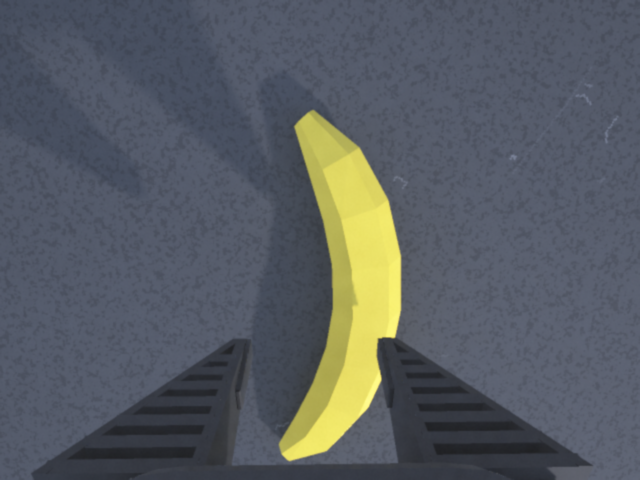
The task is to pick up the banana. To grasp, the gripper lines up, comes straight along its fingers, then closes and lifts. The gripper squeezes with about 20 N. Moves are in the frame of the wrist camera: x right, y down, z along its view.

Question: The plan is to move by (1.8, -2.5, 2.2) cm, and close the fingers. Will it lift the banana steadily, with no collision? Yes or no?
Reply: Yes

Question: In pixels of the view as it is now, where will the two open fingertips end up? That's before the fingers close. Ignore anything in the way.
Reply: (306, 268) and (413, 267)

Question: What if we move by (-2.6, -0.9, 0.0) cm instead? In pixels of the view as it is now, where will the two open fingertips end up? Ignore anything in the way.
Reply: (174, 319) and (299, 319)

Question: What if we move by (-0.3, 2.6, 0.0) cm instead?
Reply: (243, 425) and (368, 424)

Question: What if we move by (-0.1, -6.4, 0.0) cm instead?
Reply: (248, 158) and (372, 157)

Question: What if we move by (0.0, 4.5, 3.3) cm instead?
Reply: (266, 433) and (365, 432)
